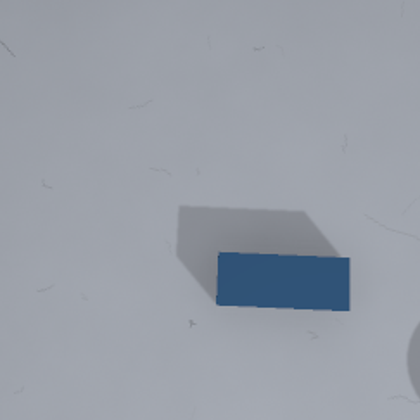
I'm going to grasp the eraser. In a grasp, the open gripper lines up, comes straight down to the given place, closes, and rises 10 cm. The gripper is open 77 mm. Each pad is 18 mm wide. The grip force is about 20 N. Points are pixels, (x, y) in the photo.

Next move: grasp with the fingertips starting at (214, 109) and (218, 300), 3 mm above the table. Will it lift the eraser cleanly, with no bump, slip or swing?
No
